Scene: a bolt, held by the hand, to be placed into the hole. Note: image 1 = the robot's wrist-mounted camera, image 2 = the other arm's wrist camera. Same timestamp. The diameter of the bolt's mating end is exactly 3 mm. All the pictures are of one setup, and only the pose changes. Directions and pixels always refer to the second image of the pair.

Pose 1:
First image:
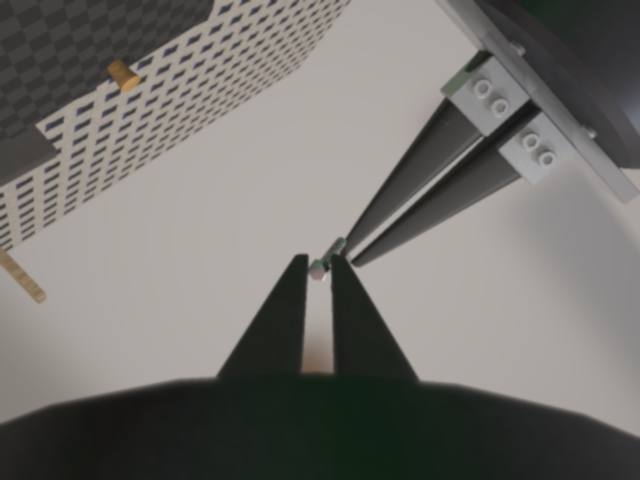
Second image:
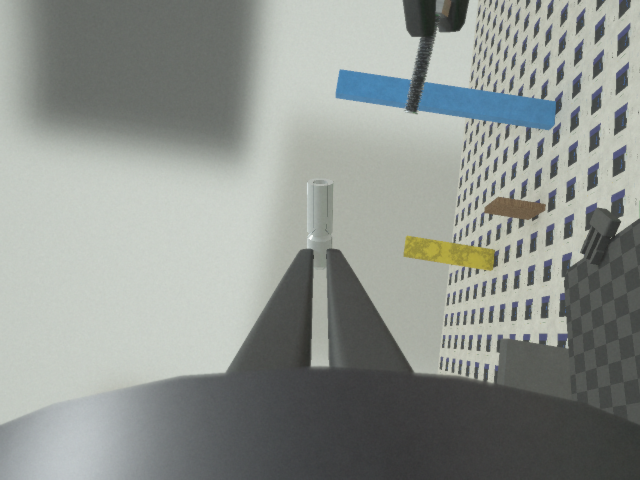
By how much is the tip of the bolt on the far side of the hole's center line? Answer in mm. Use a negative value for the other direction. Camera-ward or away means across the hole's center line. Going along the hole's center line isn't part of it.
-19.1

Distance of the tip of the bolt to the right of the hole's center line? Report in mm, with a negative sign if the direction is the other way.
19.1
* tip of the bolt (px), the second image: [410, 113]
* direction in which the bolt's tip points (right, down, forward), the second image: [-0.18, 0.95, 0.25]

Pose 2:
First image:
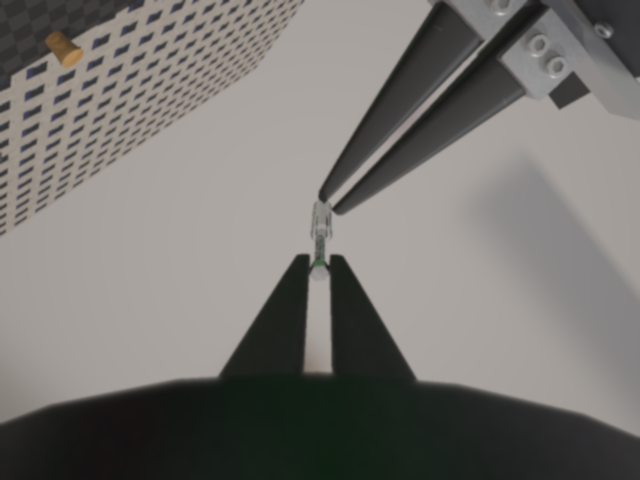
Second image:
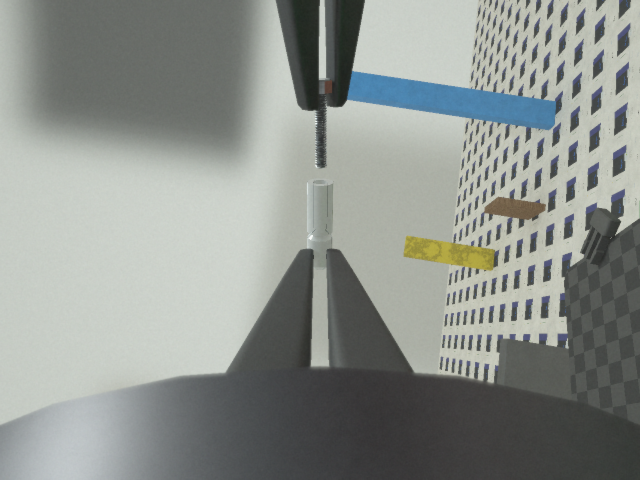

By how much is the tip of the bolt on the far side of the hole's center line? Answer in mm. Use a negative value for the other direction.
0.2

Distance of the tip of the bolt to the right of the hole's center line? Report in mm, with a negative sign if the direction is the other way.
0.2
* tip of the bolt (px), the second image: [321, 166]
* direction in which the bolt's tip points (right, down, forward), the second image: [0.01, 0.91, 0.41]
